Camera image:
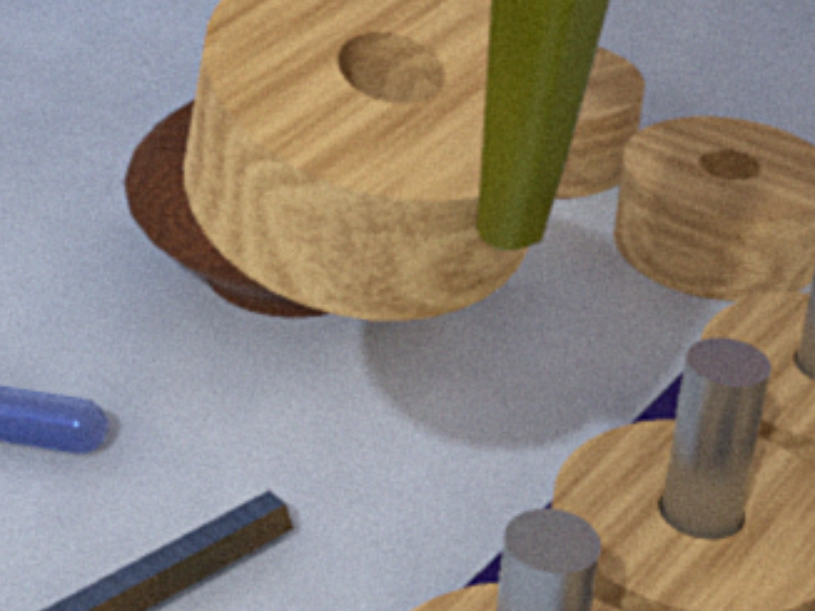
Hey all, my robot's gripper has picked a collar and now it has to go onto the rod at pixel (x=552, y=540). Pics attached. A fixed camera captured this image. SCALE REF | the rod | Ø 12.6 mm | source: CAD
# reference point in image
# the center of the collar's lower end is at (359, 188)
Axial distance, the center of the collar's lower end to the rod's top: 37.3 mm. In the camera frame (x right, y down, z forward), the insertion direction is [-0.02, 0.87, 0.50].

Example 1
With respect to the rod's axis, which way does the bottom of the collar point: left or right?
Left

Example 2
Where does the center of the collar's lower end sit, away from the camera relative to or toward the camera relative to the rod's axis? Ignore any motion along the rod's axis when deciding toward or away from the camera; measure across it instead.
Away

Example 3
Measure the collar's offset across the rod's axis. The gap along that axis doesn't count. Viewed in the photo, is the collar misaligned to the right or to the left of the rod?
Left

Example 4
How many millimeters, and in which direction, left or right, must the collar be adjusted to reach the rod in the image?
29 mm, right

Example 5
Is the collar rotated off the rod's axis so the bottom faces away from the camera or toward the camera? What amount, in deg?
Away, 13 degrees

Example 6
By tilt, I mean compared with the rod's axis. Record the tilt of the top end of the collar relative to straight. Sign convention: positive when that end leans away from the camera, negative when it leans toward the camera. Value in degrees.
-13°
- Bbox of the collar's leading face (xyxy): [184, 72, 532, 321]
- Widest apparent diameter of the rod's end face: 98 px
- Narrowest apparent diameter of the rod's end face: 63 px
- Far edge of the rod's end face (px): (552, 508)
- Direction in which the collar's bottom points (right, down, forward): [-0.16, 0.71, 0.68]
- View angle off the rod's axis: 49 degrees
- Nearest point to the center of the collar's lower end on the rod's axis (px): (582, 302)
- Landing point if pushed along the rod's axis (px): (349, 413)
